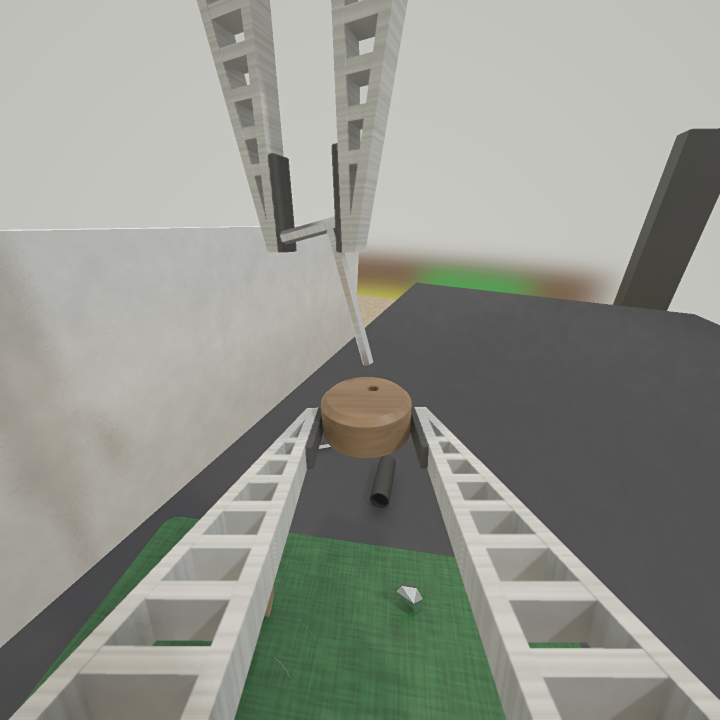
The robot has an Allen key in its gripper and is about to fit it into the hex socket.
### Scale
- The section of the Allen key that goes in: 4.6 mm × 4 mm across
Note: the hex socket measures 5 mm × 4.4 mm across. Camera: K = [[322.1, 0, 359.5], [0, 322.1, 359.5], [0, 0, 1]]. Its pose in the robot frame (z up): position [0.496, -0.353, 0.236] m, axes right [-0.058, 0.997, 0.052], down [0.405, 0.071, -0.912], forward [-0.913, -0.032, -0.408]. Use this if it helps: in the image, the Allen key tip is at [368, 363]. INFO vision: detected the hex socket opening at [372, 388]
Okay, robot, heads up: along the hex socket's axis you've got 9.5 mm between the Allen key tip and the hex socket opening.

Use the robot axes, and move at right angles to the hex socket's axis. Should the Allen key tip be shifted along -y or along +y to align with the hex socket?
+y
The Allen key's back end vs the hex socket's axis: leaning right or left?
left
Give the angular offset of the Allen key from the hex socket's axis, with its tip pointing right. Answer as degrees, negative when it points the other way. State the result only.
12.8
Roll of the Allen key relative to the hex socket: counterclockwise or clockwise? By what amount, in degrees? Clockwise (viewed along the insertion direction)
Unclear from this view: somewhere between 17.0° clockwise and 24.0° counterclockwise. I'd look again from closer, or from another side.
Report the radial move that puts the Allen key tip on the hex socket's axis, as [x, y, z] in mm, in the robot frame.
[3.6, 2.0, 0.1]
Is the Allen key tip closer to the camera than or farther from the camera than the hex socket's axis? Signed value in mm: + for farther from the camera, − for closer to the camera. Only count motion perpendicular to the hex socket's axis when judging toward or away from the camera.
3.7
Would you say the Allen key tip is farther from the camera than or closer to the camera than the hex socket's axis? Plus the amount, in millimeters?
farther, 3.7 mm
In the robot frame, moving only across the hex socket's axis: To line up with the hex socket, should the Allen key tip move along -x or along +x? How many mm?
+x, 3.6 mm
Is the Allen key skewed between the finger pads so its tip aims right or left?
right
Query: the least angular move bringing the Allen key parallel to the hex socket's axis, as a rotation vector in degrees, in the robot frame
[-13, 0, 0]
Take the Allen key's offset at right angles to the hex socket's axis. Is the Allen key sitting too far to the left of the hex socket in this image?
Yes
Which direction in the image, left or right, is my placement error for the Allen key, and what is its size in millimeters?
Left, 1.8 mm
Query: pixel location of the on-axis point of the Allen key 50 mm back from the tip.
[334, 236]
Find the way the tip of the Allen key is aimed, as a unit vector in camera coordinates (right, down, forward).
[0.25, 0.88, 0.40]
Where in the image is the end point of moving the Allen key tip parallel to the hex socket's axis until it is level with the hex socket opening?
[368, 383]
